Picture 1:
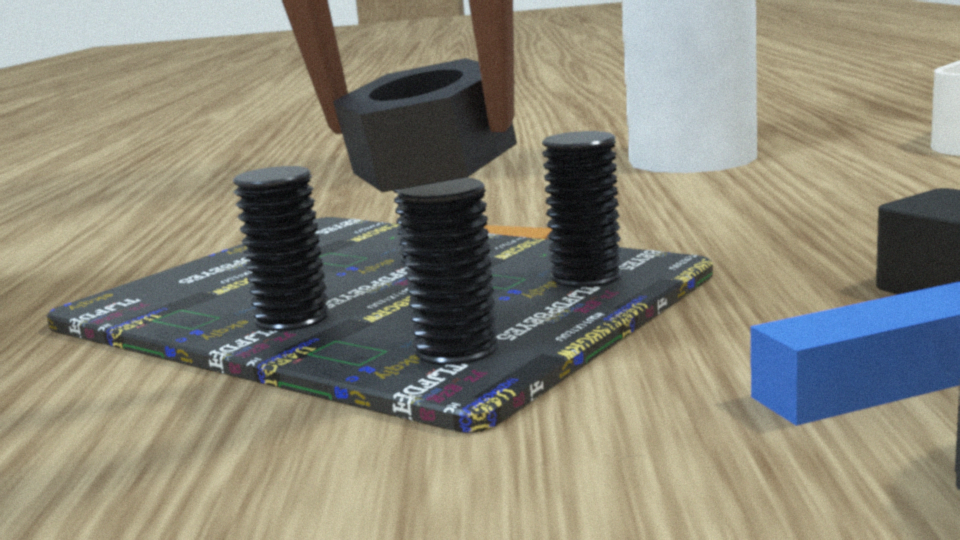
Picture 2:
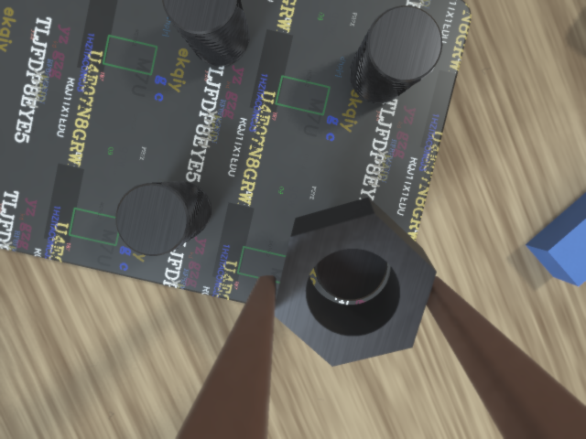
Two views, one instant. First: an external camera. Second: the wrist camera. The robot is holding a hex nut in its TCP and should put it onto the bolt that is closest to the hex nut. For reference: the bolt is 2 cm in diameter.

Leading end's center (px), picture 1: (434, 159)
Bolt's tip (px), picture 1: (440, 186)
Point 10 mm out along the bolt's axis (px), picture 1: (436, 140)
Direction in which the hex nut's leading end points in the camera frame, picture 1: [0.22, 0.89, 0.40]
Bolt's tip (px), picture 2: (351, 265)
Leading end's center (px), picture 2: (349, 266)
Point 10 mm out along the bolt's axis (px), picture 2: (356, 272)
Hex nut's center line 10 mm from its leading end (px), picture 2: (351, 281)
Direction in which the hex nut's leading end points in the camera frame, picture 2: [0.08, -0.24, 0.97]
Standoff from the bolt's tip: 5.7 mm
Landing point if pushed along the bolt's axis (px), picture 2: (346, 262)
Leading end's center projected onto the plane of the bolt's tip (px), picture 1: (436, 185)
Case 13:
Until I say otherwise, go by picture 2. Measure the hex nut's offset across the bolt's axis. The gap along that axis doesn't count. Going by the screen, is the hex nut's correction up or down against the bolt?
The correction is down on the screen.
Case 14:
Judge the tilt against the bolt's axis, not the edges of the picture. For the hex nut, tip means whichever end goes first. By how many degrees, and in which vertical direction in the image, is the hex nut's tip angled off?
10° up
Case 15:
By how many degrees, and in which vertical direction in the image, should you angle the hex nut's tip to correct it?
10° down
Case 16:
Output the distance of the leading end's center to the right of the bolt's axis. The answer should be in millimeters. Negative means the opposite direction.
-1.3
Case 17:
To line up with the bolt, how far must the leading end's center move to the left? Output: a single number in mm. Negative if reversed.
-1.3
